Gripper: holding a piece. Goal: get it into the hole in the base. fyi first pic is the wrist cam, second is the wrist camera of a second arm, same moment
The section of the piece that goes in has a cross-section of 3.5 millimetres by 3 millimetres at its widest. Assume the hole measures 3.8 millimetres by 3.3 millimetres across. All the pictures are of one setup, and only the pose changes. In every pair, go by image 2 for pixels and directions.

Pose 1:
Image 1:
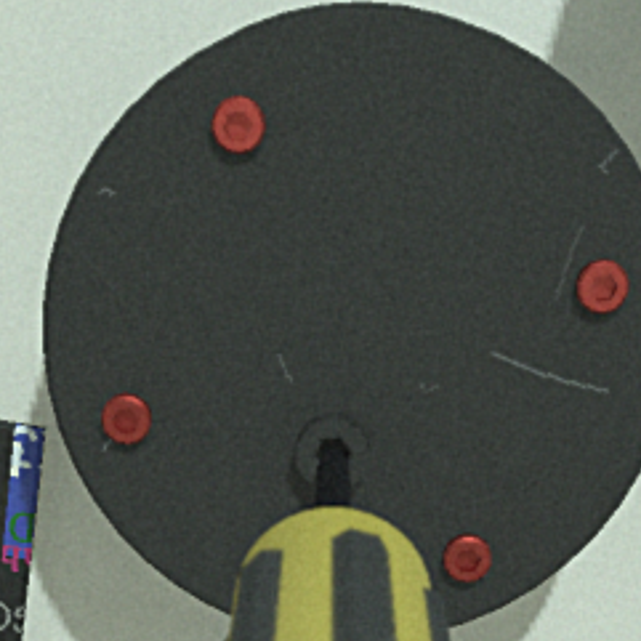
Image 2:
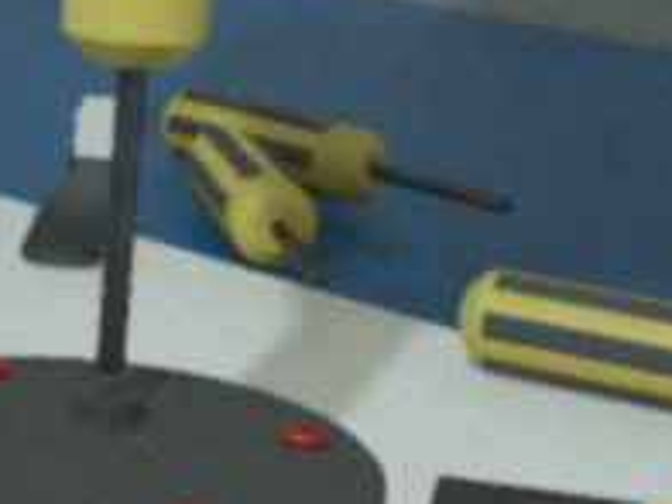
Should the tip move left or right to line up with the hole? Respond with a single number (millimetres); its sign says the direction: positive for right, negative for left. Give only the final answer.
0.1

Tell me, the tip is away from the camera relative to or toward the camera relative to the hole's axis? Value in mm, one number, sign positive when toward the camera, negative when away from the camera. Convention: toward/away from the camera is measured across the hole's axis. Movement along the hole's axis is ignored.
0.0

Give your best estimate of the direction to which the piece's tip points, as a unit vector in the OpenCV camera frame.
[-0.07, 0.98, 0.19]

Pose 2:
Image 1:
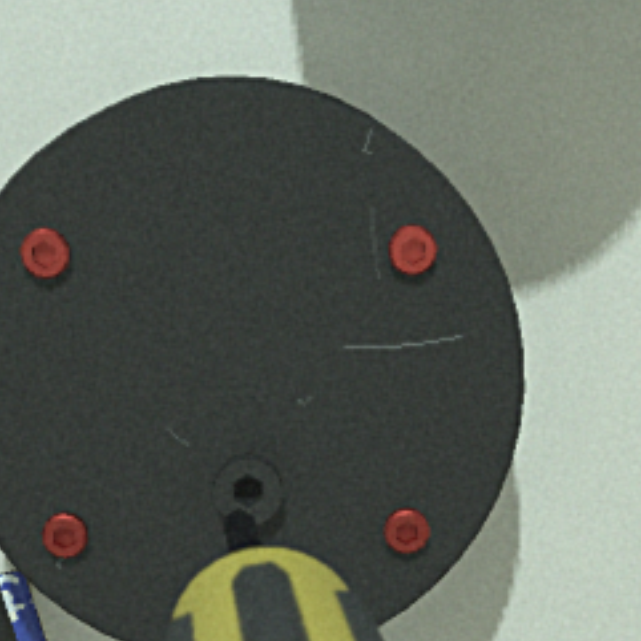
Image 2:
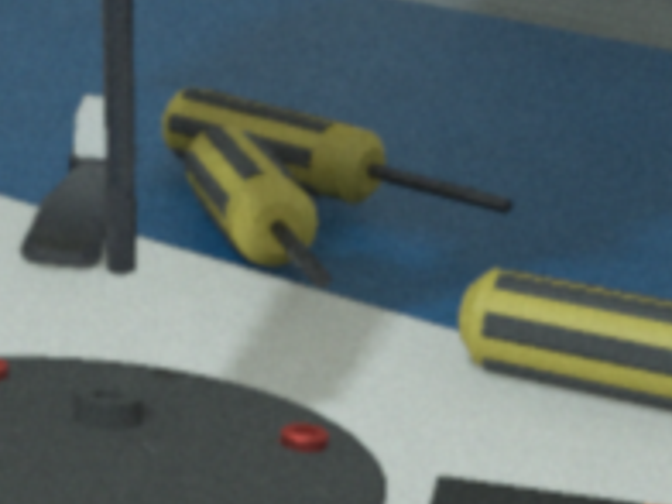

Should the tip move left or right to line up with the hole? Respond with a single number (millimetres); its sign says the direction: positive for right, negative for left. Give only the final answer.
-0.4

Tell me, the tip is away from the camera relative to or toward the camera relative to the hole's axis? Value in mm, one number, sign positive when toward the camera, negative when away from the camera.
1.1

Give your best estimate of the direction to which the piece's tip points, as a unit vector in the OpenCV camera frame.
[0.01, 0.98, 0.20]

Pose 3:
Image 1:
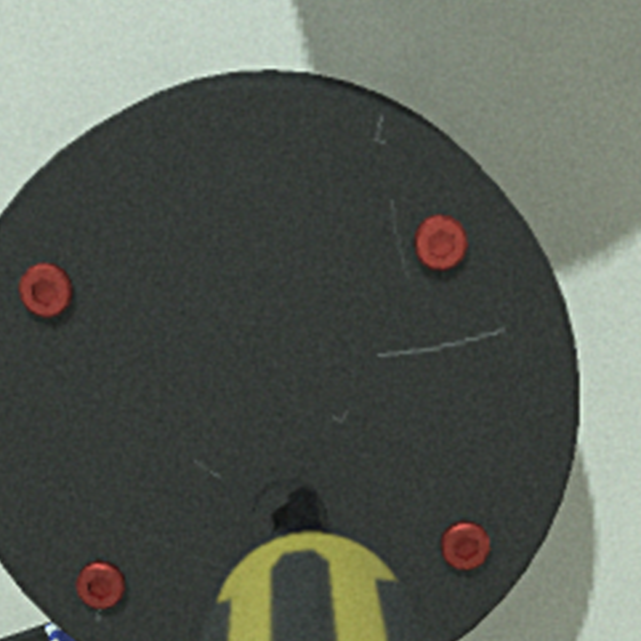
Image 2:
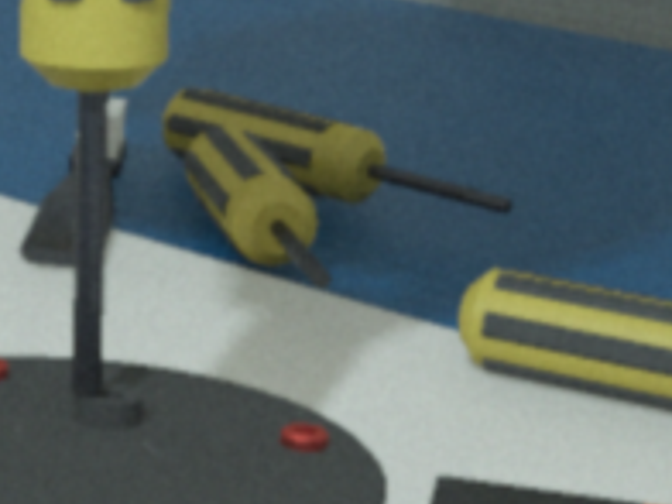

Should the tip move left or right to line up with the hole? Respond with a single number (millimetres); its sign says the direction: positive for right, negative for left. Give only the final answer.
2.5

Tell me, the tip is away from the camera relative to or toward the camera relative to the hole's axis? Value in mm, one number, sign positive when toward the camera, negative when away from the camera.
1.3

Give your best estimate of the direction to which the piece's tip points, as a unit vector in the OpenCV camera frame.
[-0.03, 0.98, 0.20]

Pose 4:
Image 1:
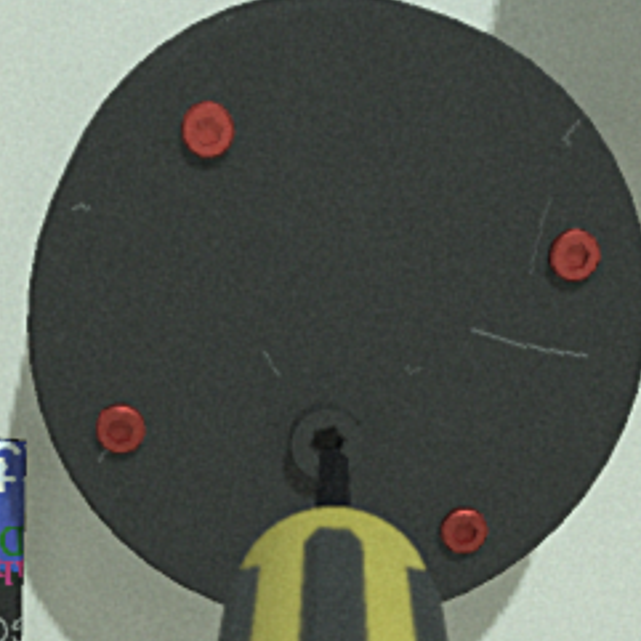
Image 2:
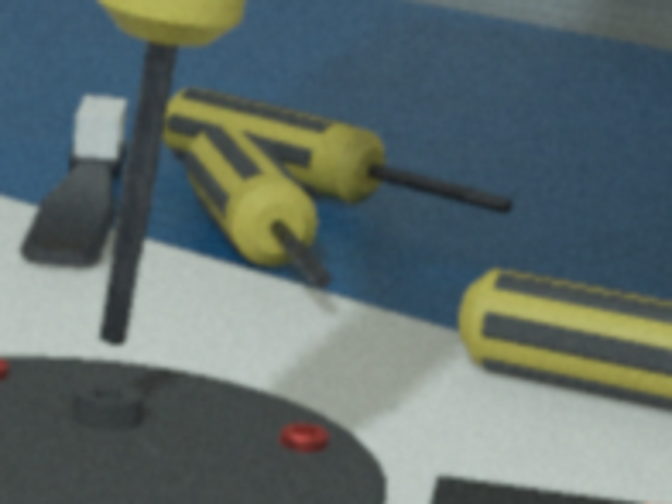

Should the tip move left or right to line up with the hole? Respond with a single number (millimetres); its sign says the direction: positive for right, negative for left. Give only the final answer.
0.1

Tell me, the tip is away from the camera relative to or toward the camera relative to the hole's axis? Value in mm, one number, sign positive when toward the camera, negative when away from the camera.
0.0

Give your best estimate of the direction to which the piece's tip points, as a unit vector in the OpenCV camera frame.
[-0.16, 0.96, 0.22]

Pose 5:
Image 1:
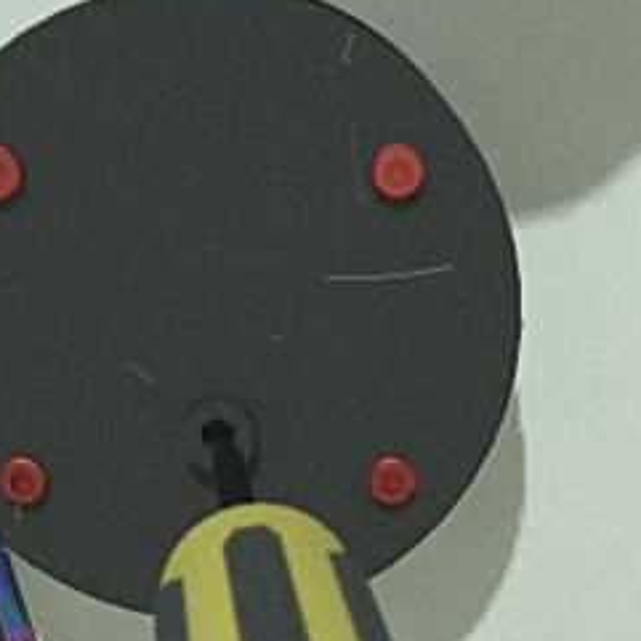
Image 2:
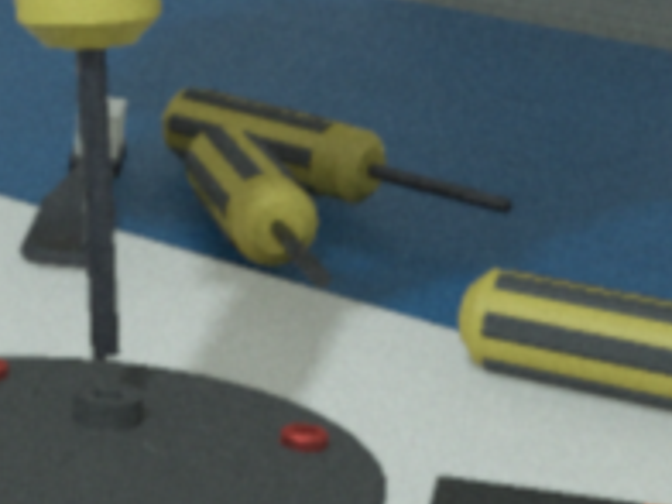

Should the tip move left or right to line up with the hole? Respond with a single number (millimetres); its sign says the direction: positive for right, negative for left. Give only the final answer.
0.7

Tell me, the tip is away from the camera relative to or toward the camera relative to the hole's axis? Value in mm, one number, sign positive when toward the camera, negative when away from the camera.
-1.5

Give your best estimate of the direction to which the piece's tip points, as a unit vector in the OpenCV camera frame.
[0.05, 0.99, 0.13]
